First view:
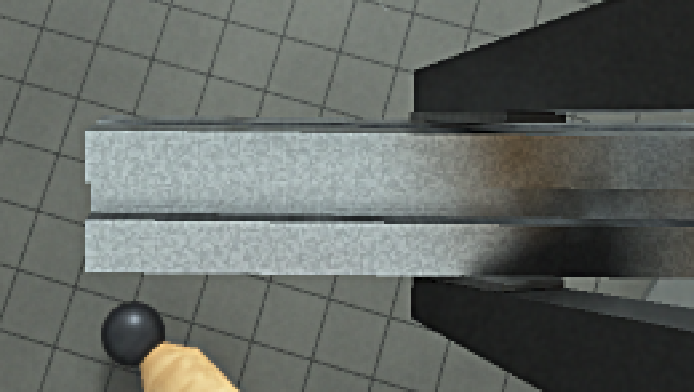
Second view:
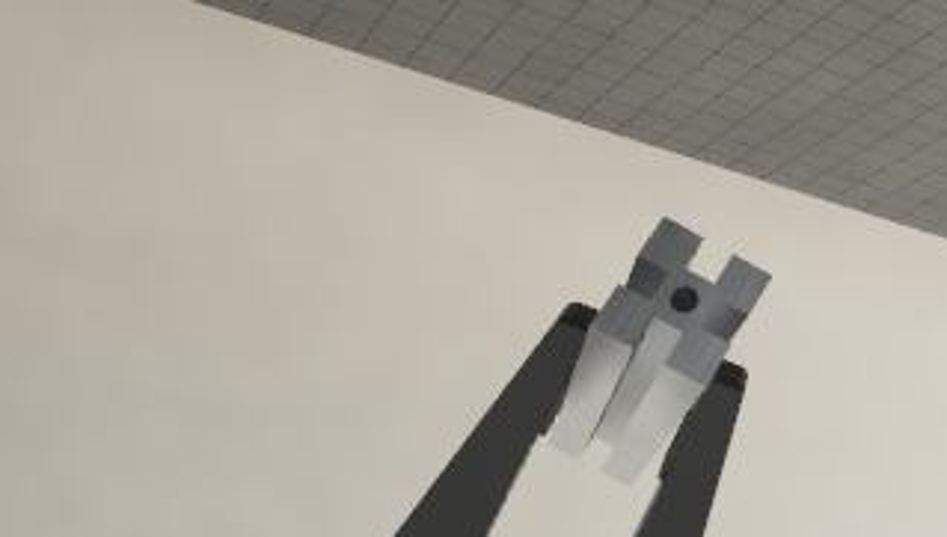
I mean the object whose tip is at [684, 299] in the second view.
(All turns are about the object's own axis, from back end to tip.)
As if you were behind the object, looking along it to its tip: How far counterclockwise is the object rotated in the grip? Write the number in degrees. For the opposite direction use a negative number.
7

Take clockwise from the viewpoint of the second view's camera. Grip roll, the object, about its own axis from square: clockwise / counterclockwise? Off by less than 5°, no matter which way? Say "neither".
clockwise
